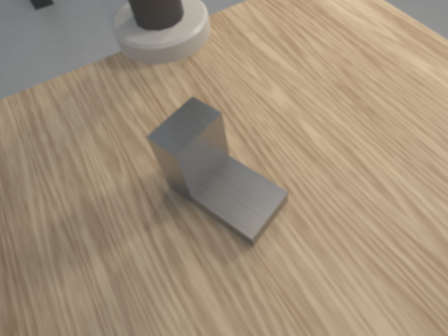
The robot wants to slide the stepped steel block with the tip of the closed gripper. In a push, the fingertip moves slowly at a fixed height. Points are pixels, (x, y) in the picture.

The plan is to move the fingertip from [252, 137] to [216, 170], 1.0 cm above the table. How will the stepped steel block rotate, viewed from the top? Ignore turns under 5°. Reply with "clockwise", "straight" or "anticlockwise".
straight
